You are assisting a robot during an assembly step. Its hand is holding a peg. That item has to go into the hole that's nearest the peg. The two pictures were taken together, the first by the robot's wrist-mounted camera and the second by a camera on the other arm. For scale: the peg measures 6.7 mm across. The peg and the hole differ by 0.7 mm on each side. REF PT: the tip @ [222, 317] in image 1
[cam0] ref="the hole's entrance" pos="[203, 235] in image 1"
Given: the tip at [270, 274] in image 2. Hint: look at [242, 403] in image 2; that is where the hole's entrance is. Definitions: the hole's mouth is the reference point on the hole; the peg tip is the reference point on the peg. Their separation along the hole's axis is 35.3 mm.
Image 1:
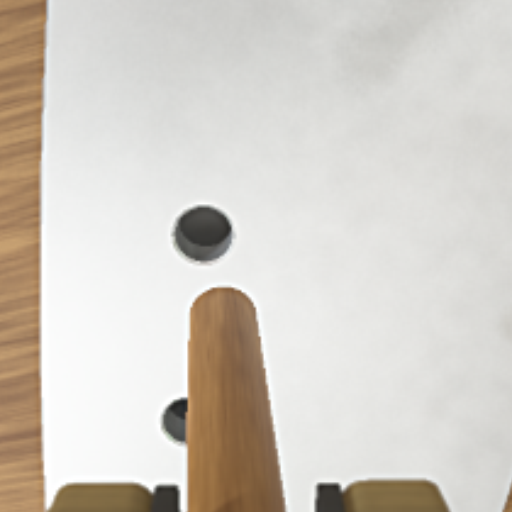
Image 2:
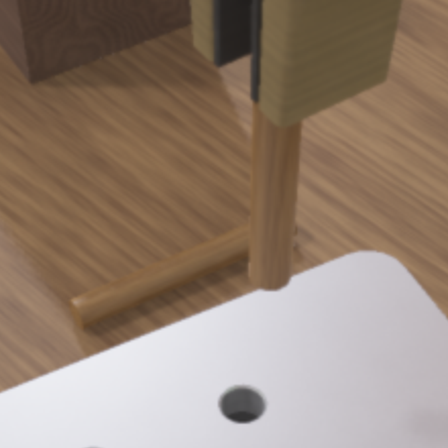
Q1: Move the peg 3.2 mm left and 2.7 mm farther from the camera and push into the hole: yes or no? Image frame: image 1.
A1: No. Swing the peg's tail end 3 degrees left, pivoting on its tip. Then make that move, and push it straight in.
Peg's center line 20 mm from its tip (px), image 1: [230, 425]
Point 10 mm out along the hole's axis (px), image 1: [200, 258]
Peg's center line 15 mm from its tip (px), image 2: [273, 207]
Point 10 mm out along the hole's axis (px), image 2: [243, 369]
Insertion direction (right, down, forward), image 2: [0.00, 0.55, 0.83]
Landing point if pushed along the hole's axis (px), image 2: [264, 411]
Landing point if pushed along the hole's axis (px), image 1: [228, 219]

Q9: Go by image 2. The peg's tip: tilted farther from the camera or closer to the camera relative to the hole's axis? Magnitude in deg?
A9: 3 degrees farther

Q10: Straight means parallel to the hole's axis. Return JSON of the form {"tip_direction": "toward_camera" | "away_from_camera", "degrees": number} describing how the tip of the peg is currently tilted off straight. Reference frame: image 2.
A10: {"tip_direction": "away_from_camera", "degrees": 3}

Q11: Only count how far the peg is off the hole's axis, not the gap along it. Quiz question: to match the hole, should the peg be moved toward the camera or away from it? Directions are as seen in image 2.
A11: Away from it

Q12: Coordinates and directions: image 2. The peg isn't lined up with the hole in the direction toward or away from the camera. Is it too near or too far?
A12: Too near
